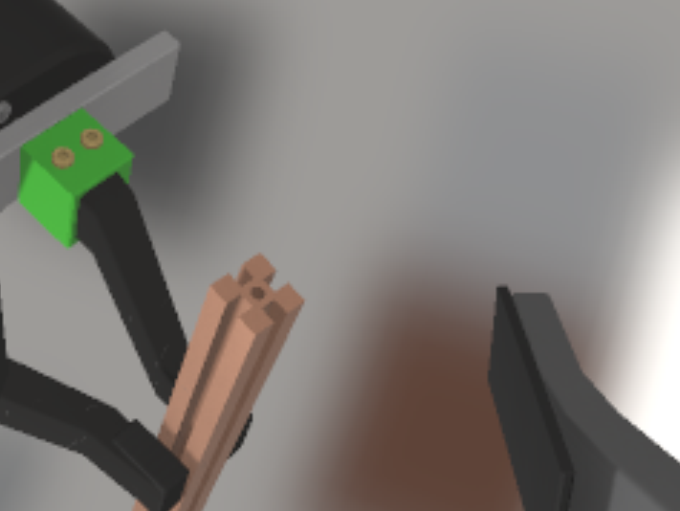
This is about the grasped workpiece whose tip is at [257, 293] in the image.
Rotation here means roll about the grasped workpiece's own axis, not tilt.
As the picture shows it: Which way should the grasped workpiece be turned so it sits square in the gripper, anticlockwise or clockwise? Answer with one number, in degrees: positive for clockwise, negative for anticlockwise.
-4.5
